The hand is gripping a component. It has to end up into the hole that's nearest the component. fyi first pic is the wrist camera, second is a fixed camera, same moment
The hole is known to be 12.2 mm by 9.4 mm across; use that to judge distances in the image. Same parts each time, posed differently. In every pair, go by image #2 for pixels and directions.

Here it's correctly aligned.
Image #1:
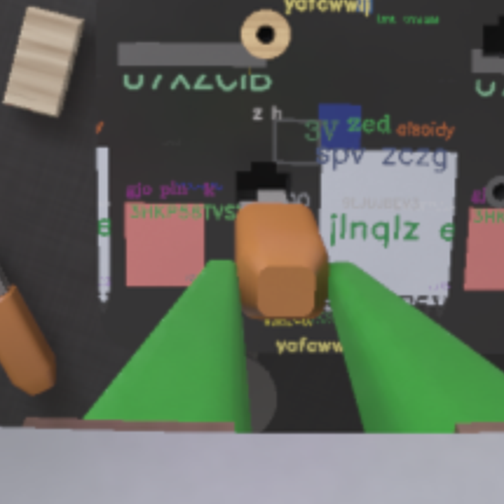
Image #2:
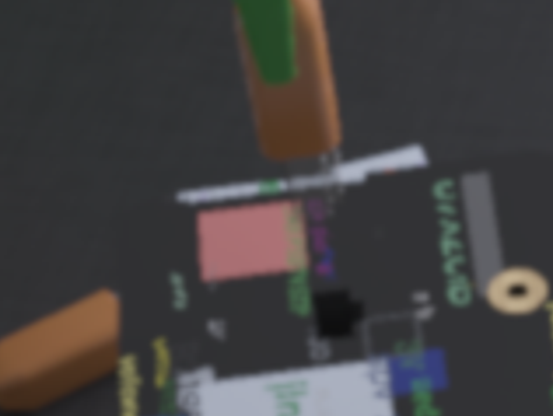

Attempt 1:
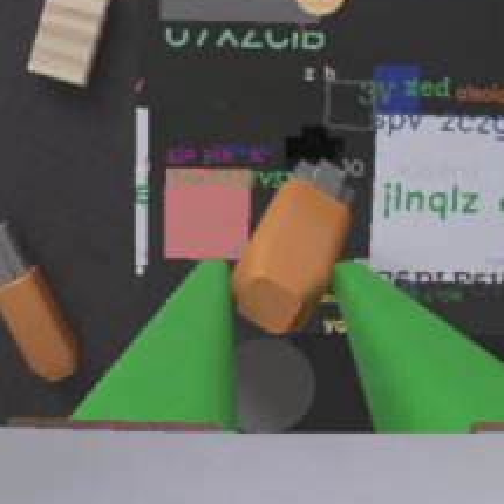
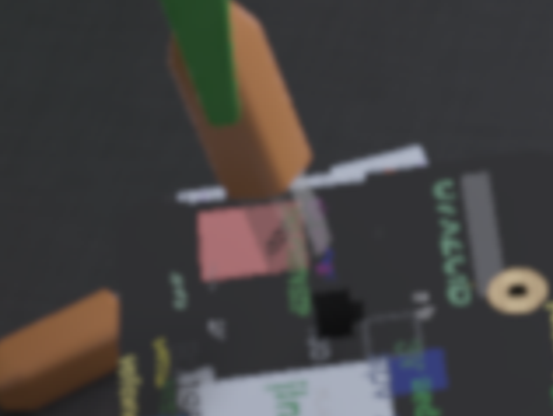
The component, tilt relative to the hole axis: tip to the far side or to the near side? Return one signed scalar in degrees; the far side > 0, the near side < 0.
-15
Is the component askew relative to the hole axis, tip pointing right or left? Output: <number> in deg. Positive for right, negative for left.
10
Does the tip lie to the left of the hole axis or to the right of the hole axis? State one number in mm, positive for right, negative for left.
-3.8
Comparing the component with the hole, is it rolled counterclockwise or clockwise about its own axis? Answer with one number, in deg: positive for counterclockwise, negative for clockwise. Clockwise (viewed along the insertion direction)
-27
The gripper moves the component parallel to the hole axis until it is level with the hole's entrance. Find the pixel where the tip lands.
(310, 316)

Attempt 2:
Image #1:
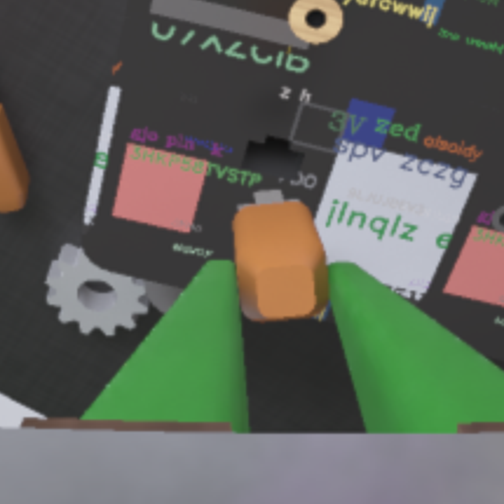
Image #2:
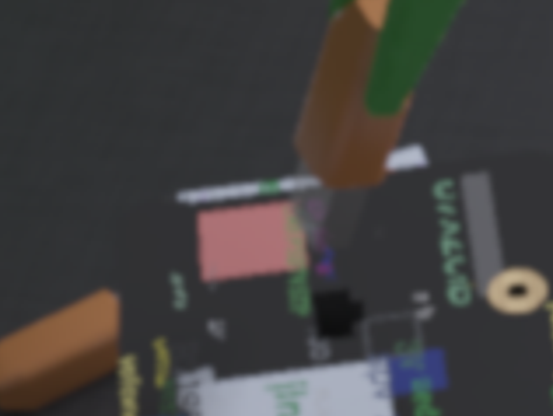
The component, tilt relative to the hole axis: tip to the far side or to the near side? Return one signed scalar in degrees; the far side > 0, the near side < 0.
0
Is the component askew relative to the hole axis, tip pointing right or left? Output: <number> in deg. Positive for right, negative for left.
-21
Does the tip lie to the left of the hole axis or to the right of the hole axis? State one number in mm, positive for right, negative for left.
0.1
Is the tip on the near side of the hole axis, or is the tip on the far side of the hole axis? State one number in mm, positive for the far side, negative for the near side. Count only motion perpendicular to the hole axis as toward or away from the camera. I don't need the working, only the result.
0.2
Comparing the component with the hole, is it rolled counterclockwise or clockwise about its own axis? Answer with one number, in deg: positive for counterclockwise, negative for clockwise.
20
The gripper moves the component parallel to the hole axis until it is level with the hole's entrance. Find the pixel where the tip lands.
(332, 313)

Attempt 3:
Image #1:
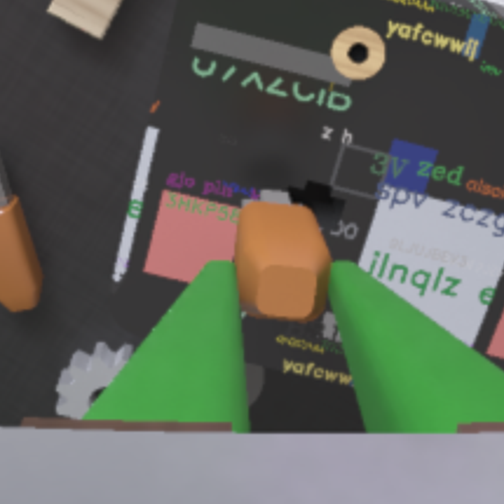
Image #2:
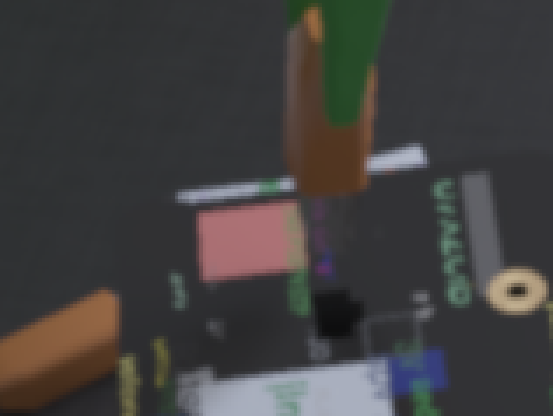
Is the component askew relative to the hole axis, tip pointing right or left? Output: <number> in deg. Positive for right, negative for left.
-9
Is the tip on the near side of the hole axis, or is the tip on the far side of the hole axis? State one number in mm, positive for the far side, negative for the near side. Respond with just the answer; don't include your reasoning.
9.0
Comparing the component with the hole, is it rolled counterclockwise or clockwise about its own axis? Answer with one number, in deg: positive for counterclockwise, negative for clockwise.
8
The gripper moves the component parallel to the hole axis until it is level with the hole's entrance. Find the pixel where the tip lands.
(330, 279)
